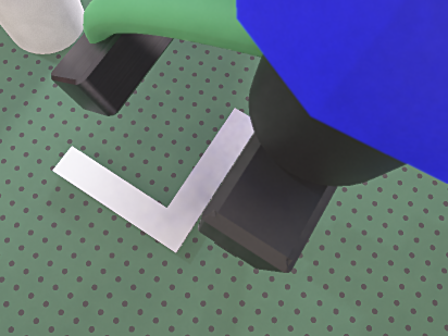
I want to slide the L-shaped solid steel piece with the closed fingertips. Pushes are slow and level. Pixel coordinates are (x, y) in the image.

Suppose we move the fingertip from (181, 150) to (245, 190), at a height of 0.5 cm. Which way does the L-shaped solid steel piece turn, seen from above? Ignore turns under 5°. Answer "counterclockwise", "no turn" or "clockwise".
clockwise
